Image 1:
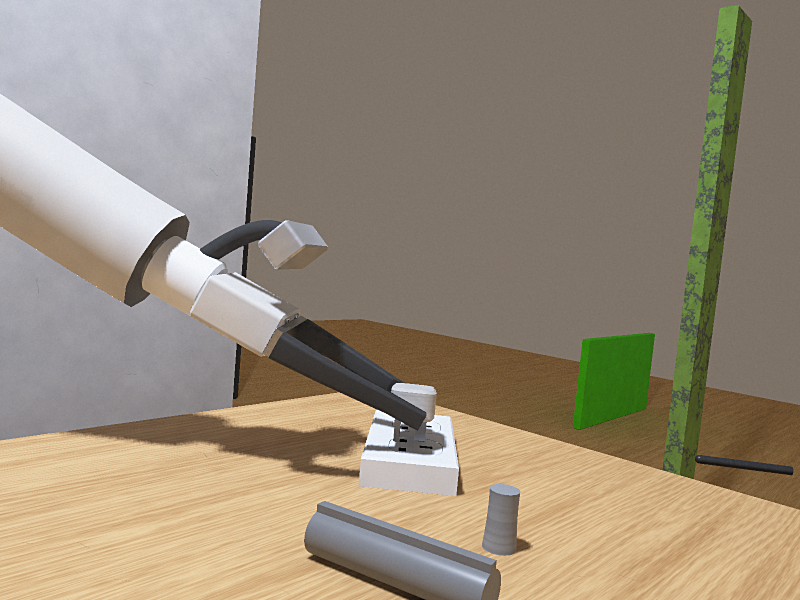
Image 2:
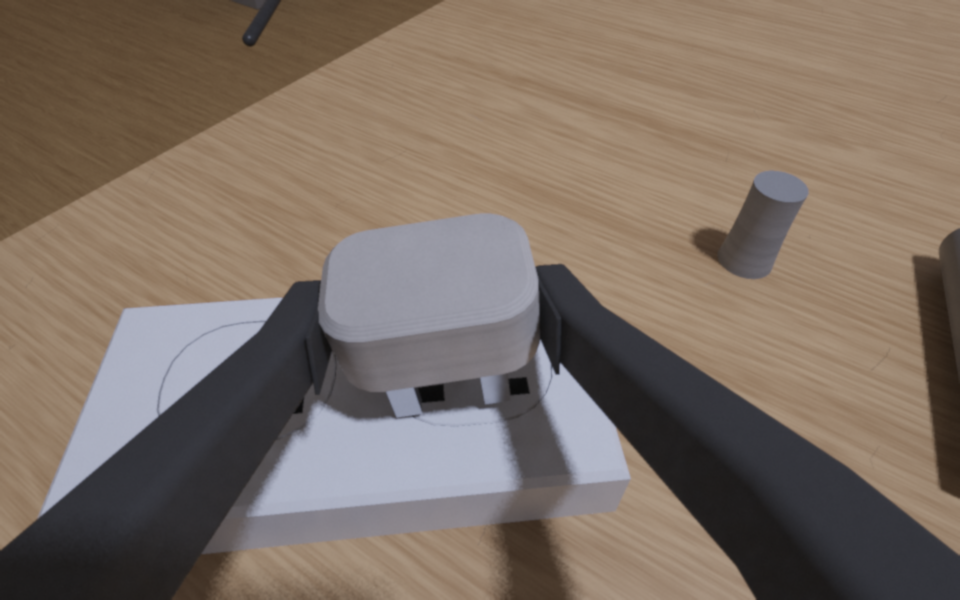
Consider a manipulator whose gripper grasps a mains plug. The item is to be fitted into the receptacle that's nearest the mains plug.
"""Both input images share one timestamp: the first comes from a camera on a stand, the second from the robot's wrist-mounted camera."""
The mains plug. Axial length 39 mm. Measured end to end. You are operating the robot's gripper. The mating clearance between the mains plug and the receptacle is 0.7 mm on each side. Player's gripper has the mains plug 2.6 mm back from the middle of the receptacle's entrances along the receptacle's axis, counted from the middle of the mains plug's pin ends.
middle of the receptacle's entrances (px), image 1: (415, 446)
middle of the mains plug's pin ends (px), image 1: (409, 439)
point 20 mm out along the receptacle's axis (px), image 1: (418, 419)
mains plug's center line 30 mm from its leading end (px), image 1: (413, 399)
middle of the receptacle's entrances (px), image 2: (468, 360)
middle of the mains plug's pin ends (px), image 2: (450, 371)
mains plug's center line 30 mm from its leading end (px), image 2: (431, 294)
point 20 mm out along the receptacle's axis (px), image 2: (468, 311)
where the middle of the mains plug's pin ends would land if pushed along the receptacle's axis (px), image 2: (450, 377)
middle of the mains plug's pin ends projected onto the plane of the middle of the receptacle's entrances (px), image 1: (408, 443)
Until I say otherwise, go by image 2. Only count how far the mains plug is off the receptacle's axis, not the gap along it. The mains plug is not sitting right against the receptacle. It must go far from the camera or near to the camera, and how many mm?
Far from the camera, by 5 mm.
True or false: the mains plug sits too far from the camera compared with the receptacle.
False
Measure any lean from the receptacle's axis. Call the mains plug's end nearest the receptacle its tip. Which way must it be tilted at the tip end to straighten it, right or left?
left
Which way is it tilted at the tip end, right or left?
right
